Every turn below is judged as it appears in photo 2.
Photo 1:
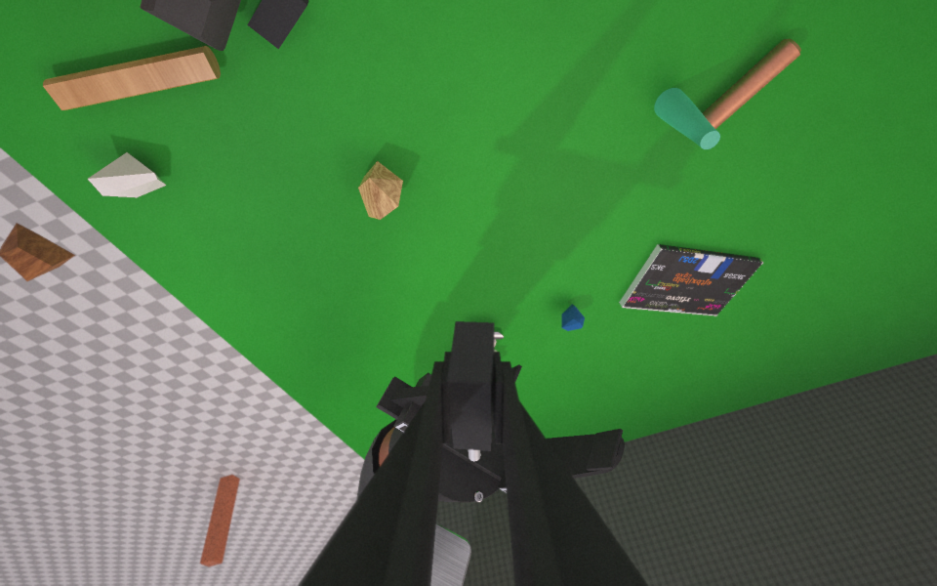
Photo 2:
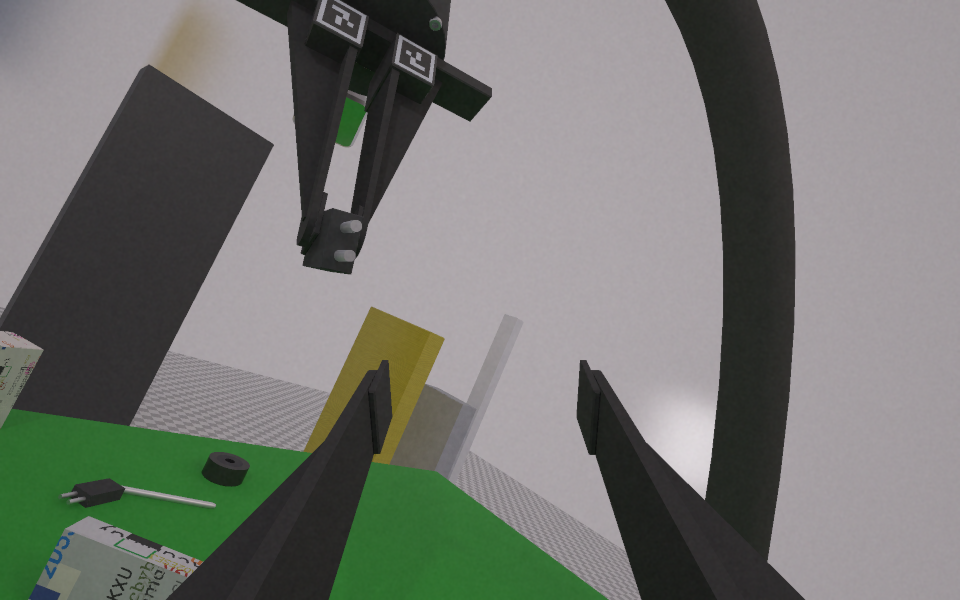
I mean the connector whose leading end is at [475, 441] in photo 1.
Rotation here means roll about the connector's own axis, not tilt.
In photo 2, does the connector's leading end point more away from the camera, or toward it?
Toward
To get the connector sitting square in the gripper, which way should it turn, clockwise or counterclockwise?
Clockwise
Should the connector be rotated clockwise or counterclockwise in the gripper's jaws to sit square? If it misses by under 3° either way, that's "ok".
Clockwise
